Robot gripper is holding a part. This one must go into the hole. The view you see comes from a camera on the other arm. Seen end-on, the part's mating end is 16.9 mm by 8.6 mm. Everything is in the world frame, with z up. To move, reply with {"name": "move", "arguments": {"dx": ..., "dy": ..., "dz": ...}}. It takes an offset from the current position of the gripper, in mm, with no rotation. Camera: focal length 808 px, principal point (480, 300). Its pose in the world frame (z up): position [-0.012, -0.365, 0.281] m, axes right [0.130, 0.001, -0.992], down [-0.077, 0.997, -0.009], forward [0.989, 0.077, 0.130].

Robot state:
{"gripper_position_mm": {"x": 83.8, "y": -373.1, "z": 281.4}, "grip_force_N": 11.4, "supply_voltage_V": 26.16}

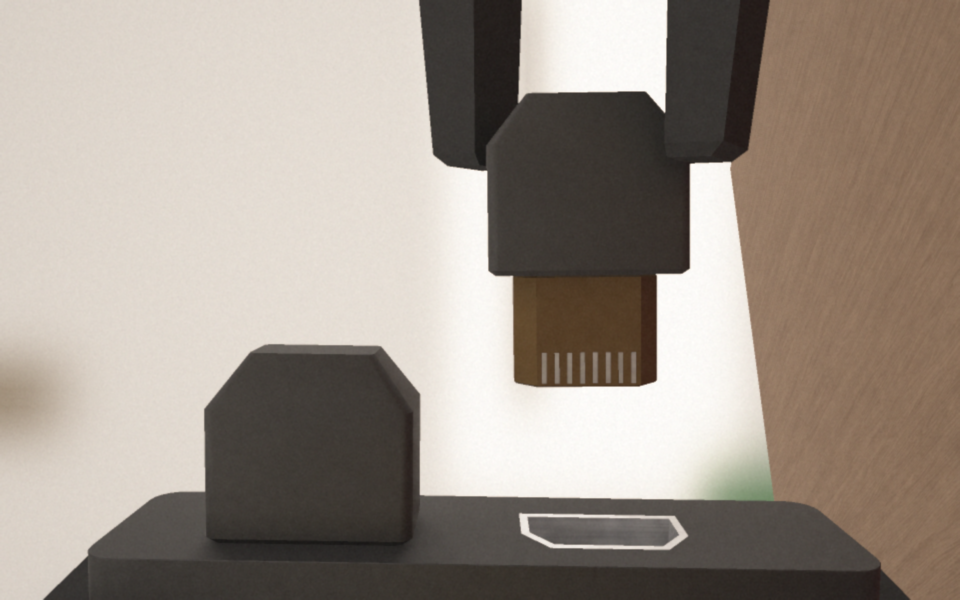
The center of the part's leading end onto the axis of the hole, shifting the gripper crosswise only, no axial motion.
{"name": "move", "arguments": {"dx": -4.1, "dy": 0.0, "dz": -2.5}}

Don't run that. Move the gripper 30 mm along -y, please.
{"name": "move", "arguments": {"dx": 0.0, "dy": -30.0, "dz": 0.0}}
